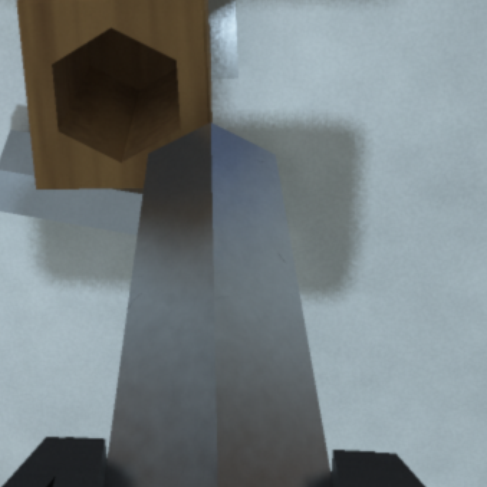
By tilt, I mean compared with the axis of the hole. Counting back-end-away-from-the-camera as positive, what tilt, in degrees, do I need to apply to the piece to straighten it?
-7 degrees
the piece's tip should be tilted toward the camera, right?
no
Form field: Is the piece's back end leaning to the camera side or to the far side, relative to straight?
The back end leans 7° to the far side.
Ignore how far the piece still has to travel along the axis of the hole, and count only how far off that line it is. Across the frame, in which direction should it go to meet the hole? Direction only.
left
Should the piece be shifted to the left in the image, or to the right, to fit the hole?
It should be shifted to the left.
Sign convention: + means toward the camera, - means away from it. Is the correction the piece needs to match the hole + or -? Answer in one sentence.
The correction is +.
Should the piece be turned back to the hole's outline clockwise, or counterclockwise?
counterclockwise
